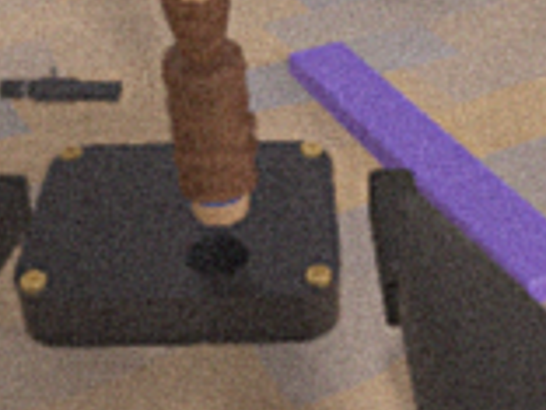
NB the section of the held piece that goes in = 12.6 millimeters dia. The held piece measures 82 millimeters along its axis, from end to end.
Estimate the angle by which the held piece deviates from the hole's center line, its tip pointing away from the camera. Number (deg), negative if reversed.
1
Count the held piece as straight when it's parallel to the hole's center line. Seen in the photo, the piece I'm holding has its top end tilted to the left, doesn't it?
Yes
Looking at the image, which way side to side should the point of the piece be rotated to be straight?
Left
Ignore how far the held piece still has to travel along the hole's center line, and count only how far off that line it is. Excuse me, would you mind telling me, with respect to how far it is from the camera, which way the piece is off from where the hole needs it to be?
Too far from the camera
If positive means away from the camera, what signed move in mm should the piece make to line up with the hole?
-2.9 mm
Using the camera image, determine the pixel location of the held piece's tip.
[221, 208]
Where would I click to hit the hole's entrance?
[216, 253]
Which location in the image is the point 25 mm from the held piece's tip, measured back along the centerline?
[209, 115]
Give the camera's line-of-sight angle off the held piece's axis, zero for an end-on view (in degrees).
52°
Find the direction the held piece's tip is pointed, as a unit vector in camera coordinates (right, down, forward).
[0.05, 0.80, 0.60]
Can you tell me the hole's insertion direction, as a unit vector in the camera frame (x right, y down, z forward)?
[0.01, 0.81, 0.58]
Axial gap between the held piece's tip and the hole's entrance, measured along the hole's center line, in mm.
10.6 mm
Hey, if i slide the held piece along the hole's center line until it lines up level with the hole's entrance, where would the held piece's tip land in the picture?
[223, 244]
